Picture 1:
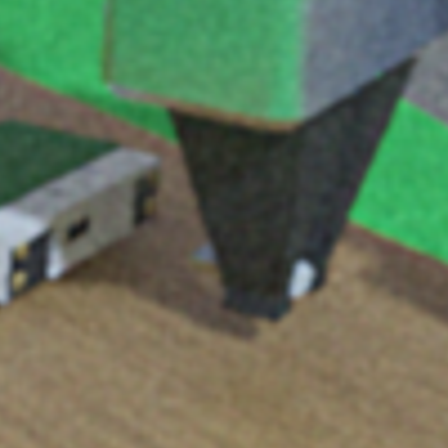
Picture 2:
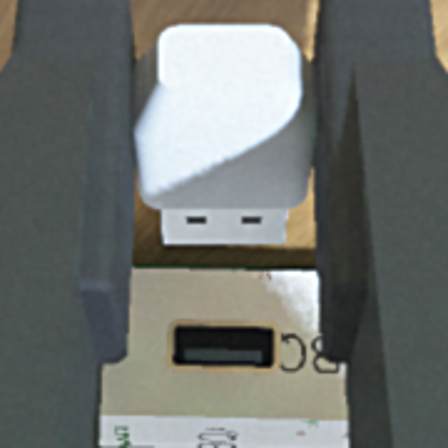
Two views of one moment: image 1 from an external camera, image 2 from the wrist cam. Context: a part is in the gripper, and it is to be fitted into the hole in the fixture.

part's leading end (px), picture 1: [199, 256]
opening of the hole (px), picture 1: [78, 229]
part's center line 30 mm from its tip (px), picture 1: [298, 281]
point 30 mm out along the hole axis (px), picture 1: [171, 253]
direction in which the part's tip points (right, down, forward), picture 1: [-0.84, -0.23, 0.48]
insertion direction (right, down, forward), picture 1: [-0.84, -0.23, 0.48]
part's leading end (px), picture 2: [223, 223]
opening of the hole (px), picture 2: [223, 346]
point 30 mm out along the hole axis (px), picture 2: [223, 249]
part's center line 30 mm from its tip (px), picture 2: [223, 65]
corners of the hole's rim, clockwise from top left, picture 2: [173, 324], [274, 327], [274, 368], [171, 365]
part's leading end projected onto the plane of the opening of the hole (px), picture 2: [223, 355]
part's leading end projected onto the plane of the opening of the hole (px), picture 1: [78, 226]
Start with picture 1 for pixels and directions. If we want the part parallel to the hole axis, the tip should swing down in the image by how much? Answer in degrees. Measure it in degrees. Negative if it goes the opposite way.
0
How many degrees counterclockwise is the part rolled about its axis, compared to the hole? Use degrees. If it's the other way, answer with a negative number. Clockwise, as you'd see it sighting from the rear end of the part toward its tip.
1
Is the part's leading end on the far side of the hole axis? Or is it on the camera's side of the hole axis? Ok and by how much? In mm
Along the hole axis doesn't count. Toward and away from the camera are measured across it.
camera's side, 0.5 mm
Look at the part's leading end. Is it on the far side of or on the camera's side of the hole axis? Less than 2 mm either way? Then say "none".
none
